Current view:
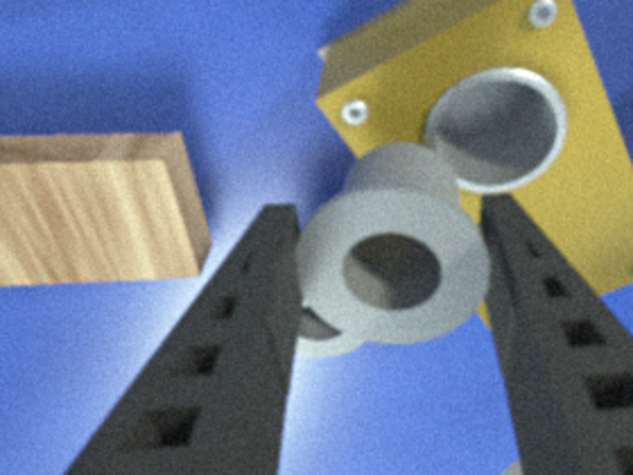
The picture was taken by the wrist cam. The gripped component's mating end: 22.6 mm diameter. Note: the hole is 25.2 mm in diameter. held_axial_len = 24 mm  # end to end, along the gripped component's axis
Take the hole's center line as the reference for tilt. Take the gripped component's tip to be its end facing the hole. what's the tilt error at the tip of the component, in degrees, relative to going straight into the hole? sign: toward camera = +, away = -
-8°
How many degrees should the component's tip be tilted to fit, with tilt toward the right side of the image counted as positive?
-5°
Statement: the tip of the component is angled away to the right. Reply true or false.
true
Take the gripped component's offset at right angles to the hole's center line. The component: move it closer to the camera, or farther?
Closer
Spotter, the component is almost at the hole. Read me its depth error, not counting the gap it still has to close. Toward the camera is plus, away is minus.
-3.9 mm
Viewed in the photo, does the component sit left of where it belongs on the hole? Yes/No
Yes
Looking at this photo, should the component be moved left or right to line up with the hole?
It should be moved right.
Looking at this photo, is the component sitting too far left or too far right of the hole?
It's sitting too far left.
